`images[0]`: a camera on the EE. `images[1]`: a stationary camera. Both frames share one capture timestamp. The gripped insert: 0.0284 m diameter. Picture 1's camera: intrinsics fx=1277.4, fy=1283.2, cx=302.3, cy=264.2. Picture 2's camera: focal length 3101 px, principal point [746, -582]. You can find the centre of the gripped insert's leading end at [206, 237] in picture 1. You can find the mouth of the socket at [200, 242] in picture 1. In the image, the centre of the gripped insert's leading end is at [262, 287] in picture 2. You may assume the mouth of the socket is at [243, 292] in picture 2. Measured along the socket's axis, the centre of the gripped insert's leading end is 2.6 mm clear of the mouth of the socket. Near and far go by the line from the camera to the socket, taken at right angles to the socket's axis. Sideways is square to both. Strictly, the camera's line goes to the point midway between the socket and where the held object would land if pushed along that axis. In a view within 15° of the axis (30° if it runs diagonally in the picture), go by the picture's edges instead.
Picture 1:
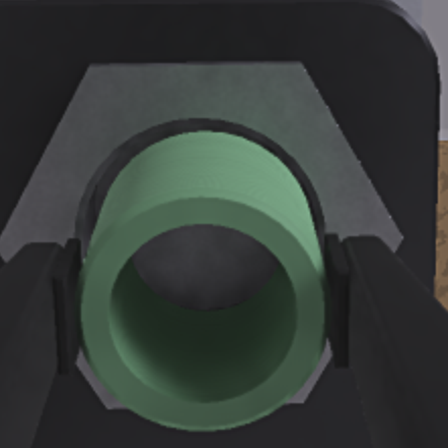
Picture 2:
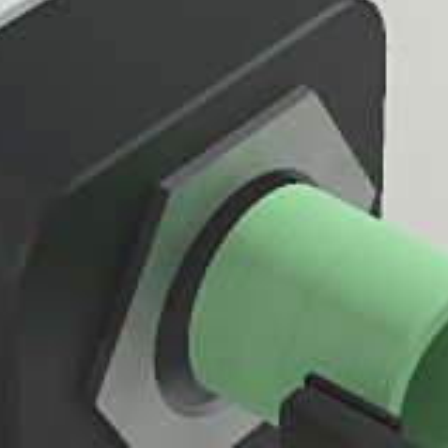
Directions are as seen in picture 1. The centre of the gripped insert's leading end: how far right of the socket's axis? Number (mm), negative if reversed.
+1

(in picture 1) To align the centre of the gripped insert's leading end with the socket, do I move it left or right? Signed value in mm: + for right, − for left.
-1

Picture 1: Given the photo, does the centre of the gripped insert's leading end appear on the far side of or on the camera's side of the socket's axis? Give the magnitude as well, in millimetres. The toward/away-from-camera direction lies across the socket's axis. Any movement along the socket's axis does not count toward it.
2 mm to the camera's side

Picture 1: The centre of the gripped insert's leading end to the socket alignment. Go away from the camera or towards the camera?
Away

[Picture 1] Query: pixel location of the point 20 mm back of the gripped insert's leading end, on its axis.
[204, 284]

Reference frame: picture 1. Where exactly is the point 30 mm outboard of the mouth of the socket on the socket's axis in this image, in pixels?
[197, 317]

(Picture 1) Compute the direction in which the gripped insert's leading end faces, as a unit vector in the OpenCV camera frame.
[-0.06, -0.30, 0.95]

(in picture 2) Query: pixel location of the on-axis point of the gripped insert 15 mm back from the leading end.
[351, 333]

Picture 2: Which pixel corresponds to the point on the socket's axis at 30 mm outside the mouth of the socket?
[423, 386]

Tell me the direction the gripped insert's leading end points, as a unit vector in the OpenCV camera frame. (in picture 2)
[-0.84, -0.26, 0.48]

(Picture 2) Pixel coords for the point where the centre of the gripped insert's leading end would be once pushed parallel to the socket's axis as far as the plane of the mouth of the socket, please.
[247, 279]

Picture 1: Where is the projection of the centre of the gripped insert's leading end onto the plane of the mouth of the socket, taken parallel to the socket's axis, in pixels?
[206, 231]

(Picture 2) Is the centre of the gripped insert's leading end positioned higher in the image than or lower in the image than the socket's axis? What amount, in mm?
2 mm higher

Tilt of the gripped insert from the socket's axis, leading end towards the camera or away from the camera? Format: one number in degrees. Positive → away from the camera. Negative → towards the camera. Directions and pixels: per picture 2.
0
